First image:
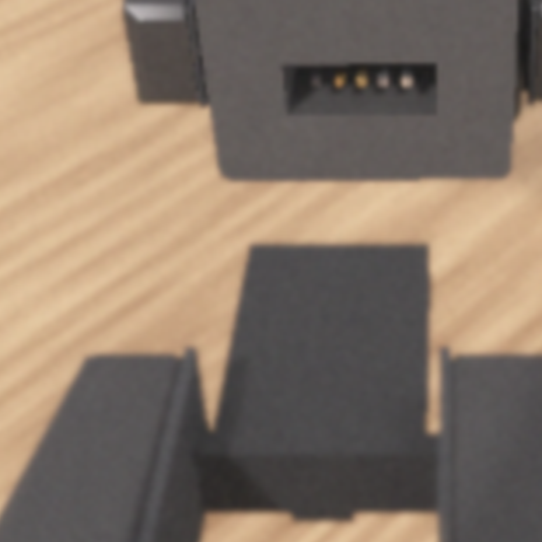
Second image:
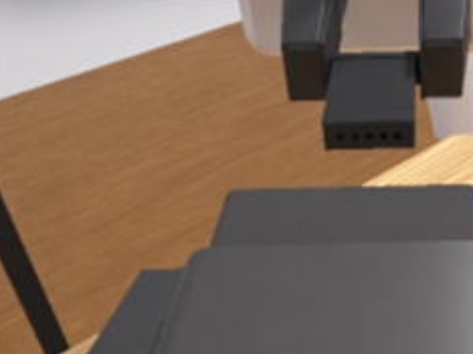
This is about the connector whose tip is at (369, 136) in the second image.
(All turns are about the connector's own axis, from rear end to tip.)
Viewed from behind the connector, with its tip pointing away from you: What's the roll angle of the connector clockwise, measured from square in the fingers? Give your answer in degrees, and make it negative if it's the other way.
0.0
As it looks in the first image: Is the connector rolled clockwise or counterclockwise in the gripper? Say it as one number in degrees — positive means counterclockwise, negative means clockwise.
0.0
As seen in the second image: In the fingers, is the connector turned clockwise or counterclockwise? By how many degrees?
0.0°
